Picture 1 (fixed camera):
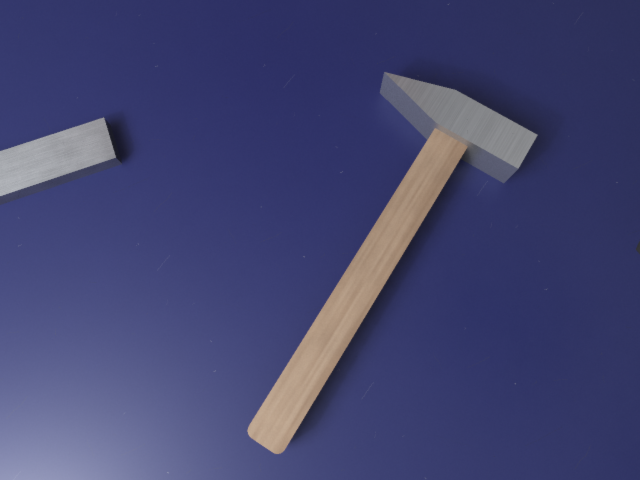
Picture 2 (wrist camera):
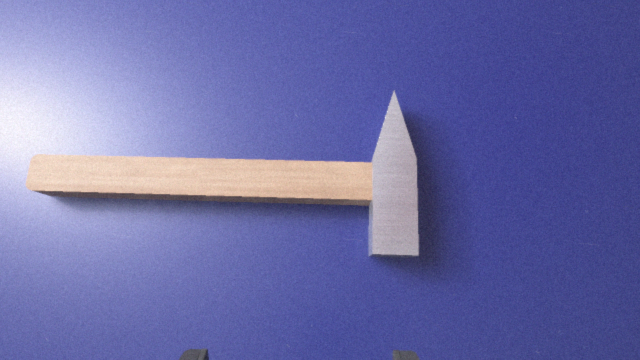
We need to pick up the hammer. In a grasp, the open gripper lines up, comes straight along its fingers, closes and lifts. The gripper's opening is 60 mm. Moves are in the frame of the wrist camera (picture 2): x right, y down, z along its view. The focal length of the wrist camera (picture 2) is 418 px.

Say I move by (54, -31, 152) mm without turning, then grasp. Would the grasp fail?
No.

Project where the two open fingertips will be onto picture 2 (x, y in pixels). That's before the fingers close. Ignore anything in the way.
(344, 218) and (431, 218)

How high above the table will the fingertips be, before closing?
7 mm

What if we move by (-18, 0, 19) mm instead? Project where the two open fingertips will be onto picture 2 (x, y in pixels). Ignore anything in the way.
(176, 333) and (336, 334)

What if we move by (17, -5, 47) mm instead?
(276, 299) and (412, 299)

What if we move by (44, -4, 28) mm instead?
(338, 315) and (491, 316)

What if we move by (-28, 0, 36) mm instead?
(164, 318) and (308, 319)

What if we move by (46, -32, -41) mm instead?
(359, 290) and (625, 291)

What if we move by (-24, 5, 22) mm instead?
(161, 345) and (318, 346)
